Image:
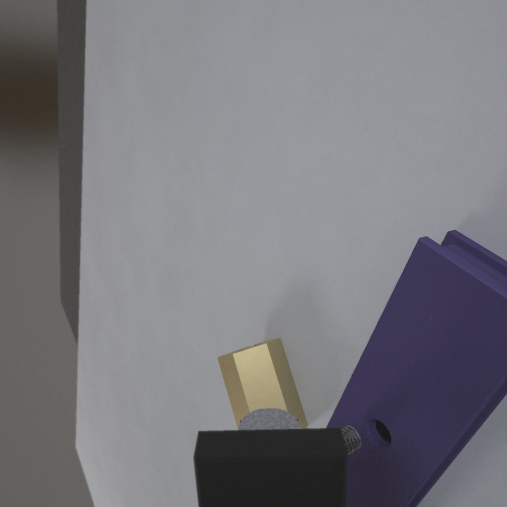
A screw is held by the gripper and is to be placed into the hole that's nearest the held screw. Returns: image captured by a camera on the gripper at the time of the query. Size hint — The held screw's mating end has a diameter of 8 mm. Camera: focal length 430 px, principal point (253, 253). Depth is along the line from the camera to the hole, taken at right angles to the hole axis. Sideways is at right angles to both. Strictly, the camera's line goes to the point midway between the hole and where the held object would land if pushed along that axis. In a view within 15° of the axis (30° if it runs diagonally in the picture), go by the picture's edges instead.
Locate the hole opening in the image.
(378, 434)
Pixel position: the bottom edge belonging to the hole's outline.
(386, 447)
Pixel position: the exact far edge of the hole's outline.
(371, 438)
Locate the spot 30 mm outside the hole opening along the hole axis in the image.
(309, 475)
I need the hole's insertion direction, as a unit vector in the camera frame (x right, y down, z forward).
[0.81, -0.15, 0.56]
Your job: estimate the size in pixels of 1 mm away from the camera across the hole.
2.0
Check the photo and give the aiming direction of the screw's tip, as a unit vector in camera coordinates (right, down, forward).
[0.84, -0.20, 0.50]
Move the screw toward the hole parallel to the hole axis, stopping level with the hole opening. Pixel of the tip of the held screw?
(362, 431)
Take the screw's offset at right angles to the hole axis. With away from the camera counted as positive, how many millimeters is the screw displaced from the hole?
6.2 mm
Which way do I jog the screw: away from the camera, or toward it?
toward
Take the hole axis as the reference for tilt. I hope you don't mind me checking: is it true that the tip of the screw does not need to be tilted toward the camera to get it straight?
Yes
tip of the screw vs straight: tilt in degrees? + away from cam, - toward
-4.9°
